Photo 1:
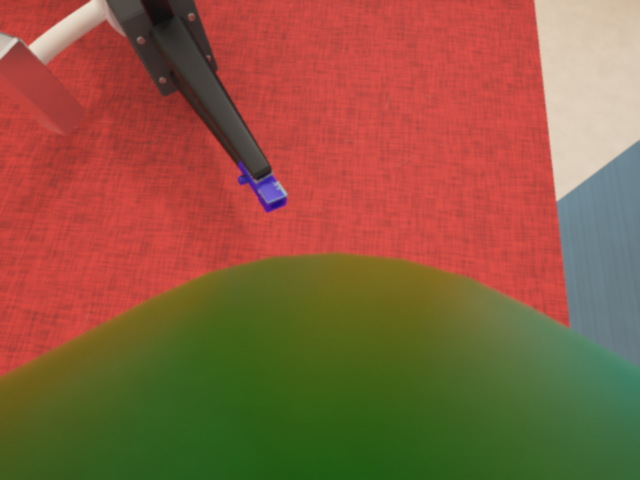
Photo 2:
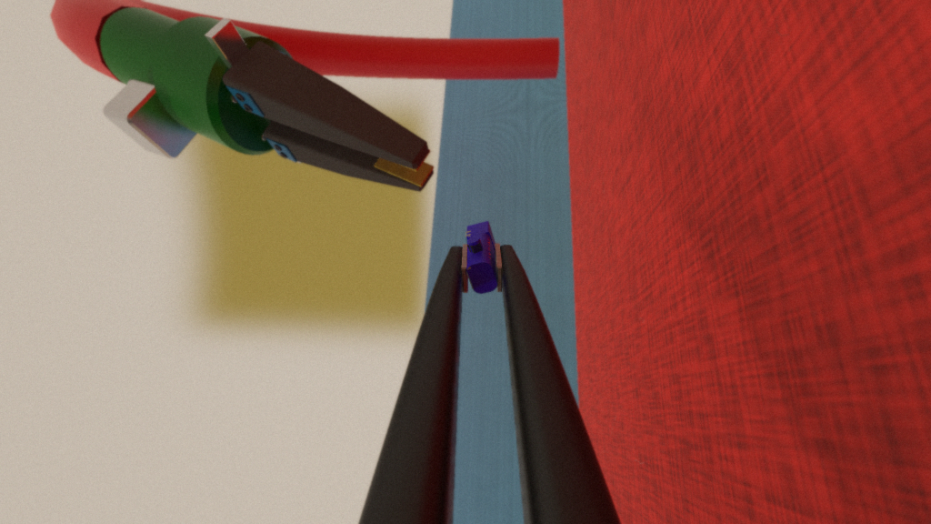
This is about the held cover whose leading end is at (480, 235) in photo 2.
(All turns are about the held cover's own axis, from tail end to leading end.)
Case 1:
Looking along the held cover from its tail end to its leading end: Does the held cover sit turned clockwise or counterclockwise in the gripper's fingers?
counterclockwise
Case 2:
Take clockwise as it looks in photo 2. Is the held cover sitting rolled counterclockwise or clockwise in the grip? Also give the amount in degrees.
counterclockwise, 15°
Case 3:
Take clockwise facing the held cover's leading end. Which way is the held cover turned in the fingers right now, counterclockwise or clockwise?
clockwise
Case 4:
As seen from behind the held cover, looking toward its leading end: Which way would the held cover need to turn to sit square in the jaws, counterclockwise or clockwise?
clockwise
